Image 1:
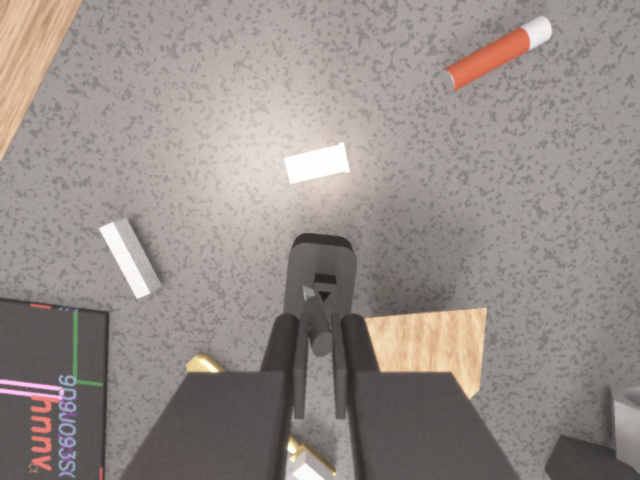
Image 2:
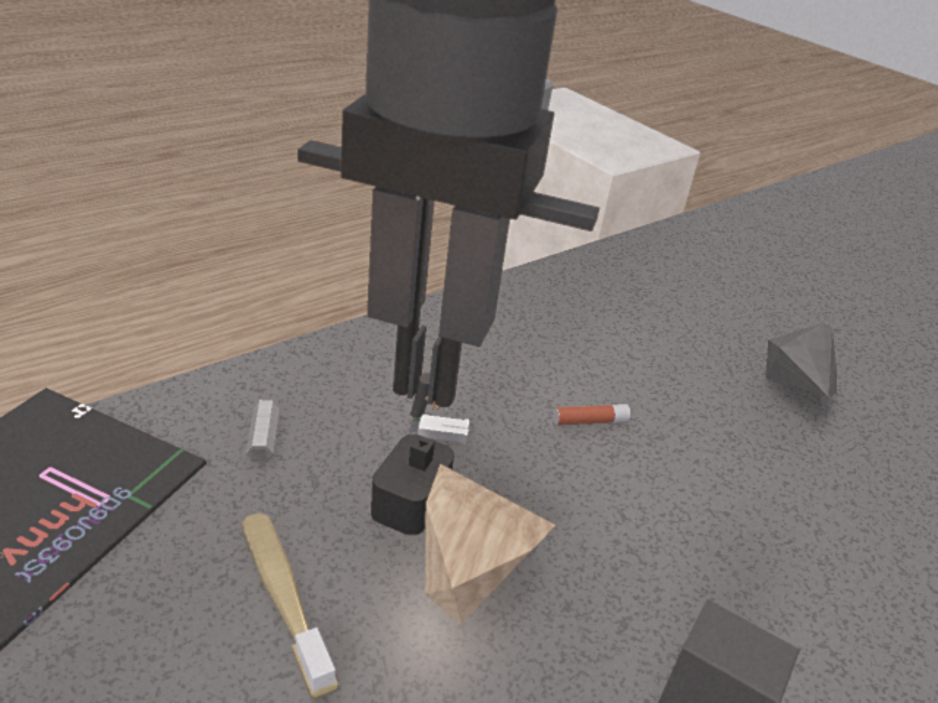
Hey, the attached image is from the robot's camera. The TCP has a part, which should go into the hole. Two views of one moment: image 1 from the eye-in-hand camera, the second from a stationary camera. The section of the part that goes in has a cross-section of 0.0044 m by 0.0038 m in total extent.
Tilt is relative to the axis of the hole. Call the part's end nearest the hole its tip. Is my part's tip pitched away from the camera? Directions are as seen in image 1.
No.
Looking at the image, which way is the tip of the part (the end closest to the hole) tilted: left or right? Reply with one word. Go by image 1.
left
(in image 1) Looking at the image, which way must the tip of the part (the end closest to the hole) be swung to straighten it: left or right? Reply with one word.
right
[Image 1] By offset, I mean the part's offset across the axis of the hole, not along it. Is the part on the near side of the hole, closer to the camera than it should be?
Yes
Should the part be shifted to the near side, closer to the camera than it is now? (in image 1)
No
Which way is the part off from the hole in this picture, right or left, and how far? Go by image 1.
Left, 7.0 mm
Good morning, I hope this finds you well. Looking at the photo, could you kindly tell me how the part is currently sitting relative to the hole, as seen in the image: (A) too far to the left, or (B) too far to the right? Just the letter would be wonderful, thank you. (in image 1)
A
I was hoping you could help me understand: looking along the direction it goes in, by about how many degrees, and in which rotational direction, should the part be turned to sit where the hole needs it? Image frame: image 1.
19.5° counterclockwise
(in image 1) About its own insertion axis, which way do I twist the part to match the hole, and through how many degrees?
Counterclockwise, through 19.5 degrees.
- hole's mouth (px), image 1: (324, 295)
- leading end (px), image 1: (306, 290)
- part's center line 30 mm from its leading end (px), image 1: (318, 330)
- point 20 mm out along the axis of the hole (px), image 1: (325, 315)
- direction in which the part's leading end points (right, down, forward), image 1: [-0.16, -0.28, 0.95]
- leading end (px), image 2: (412, 430)
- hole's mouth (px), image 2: (422, 443)
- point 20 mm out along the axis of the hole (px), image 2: (425, 412)
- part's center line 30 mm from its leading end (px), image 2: (424, 389)
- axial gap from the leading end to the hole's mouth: 3.3 mm
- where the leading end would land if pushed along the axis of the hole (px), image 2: (411, 435)
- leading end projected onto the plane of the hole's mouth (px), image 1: (306, 287)
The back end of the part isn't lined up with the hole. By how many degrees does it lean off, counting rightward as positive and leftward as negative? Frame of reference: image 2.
+7.3°
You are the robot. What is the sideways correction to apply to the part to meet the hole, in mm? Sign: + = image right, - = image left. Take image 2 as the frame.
+5.7 mm
